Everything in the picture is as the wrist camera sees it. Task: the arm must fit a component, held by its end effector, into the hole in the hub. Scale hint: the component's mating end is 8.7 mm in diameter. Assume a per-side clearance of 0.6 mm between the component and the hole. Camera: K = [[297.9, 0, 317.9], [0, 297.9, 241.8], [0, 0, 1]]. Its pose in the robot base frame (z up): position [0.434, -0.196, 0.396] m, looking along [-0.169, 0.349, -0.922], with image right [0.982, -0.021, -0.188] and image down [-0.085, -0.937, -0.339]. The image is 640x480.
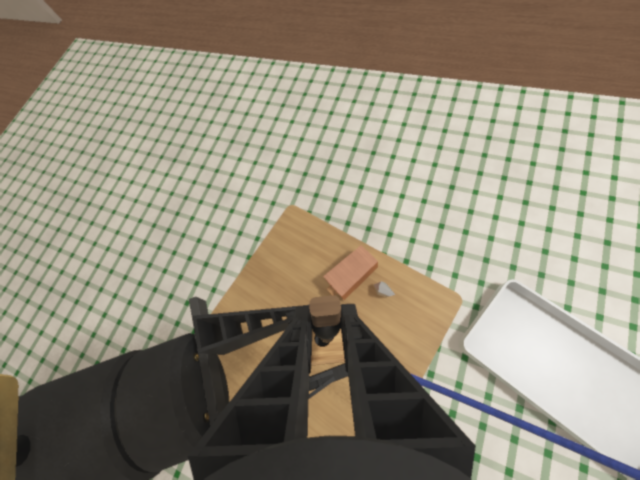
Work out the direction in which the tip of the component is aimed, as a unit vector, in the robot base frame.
[-0.15, -0.17, -0.97]
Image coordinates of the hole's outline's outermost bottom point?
(322, 347)
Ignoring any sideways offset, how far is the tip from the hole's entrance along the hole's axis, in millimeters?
Can't tell exactly from nearly end-on: probably 6 to 25 mm. A look from the side would help.
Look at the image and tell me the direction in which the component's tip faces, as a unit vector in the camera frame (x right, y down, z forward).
[0.04, 0.50, 0.86]
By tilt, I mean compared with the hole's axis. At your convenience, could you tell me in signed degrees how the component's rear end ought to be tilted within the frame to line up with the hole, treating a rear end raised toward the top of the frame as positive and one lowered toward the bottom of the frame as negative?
-7°
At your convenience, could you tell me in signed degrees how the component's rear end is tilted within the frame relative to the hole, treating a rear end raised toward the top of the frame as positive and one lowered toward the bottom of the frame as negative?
+7°
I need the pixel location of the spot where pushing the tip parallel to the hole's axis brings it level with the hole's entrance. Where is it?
(327, 337)
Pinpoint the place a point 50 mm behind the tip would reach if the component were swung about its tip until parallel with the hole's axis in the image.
(325, 321)
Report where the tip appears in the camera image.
(327, 334)
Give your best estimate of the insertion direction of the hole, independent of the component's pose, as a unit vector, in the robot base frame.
[-0.15, -0.05, -0.99]
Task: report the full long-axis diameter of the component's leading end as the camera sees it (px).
15 px
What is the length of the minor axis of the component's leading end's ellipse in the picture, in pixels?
15 px
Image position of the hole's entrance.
(322, 338)
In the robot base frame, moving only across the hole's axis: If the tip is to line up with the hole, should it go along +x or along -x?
-x
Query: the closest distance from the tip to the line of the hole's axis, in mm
2.9 mm
